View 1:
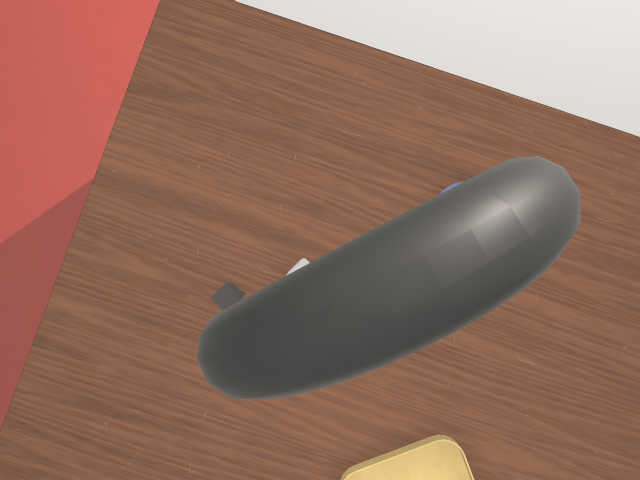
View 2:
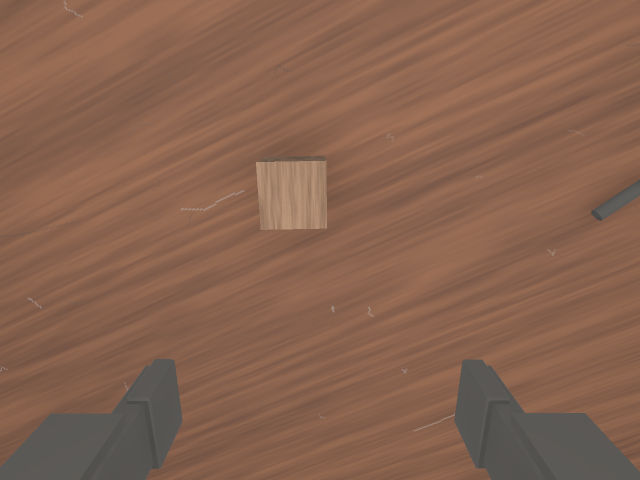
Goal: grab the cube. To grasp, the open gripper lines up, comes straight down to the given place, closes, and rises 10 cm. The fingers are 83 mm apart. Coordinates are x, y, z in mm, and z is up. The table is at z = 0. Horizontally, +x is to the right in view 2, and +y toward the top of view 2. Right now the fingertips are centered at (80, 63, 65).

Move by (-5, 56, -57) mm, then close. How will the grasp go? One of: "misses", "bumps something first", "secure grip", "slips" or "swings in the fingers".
secure grip

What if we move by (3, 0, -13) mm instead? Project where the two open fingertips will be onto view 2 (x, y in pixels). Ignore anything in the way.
(203, 362) and (453, 362)

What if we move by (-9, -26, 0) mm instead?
(159, 458) and (419, 458)

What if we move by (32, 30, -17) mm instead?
(290, 277) and (550, 277)

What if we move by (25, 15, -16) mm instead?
(269, 318) and (521, 318)
